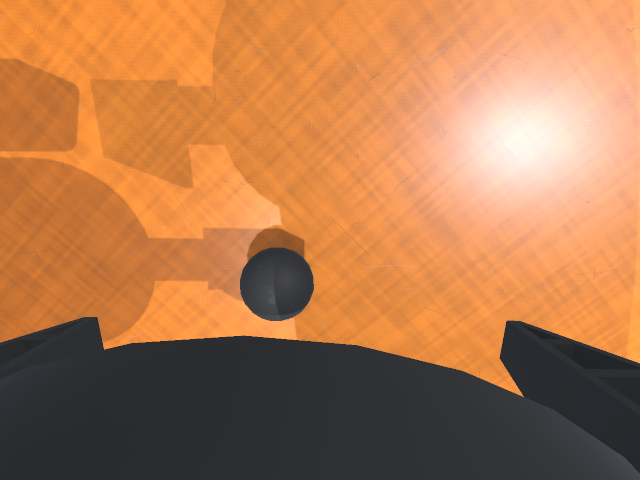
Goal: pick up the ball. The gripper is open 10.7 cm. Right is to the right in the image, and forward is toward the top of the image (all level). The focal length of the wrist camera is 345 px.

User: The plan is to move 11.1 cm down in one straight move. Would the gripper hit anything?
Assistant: Yes.

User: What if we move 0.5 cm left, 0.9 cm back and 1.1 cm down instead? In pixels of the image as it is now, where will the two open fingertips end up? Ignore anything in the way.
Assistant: [112, 343] and [464, 346]
